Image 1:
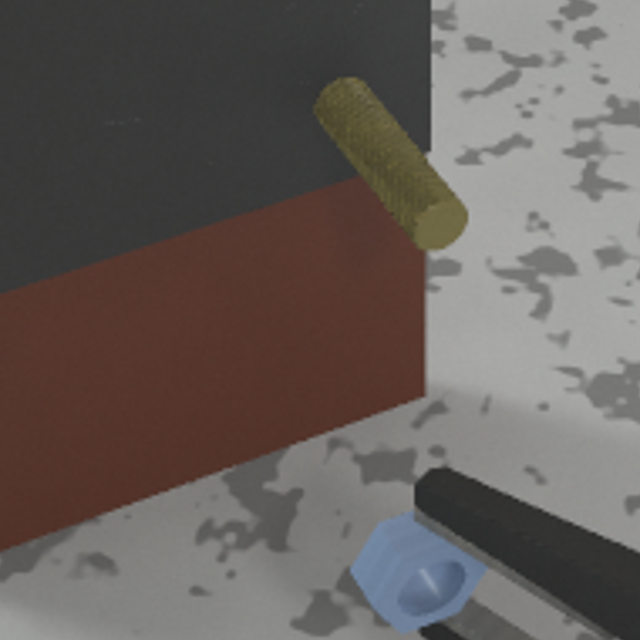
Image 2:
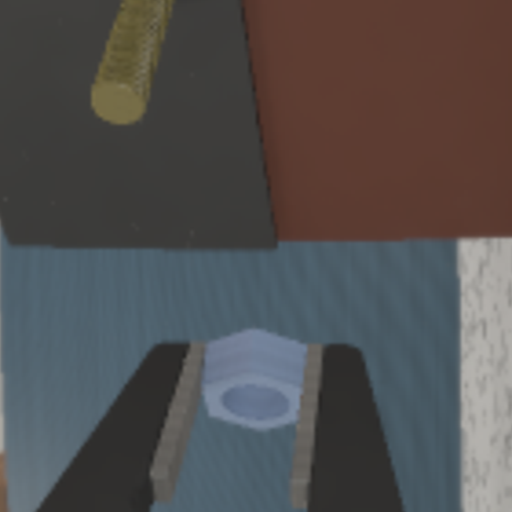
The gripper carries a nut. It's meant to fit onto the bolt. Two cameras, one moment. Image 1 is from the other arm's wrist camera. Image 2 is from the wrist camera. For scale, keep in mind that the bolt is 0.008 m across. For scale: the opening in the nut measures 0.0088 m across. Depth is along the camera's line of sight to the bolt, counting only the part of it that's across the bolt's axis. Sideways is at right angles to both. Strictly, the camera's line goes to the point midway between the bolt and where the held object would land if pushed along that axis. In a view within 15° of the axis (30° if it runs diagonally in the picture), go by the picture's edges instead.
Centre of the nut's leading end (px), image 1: [405, 547]
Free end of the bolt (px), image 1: [441, 227]
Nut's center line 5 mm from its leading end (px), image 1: [424, 577]
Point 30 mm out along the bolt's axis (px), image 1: [565, 382]
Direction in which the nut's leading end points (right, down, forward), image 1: [-0.41, -0.60, 0.69]
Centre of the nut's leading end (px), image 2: [259, 358]
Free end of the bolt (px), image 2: [117, 104]
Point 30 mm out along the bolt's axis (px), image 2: [70, 275]
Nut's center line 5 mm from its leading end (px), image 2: [256, 390]
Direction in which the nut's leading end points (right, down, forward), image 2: [0.01, -0.64, 0.76]
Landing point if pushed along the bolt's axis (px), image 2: [274, 199]
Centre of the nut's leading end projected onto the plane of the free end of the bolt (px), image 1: [304, 394]

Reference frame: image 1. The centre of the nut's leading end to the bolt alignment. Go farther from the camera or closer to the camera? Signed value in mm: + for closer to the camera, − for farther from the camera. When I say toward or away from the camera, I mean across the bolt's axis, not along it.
10

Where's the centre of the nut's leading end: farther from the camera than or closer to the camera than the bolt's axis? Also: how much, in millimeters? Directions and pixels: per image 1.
10 mm farther

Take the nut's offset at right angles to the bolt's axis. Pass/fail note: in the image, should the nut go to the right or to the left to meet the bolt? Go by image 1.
To the right

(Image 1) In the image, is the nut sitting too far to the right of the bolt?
No

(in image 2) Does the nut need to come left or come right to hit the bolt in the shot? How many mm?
Left, 25 mm

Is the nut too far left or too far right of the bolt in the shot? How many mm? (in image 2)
Right, 25 mm
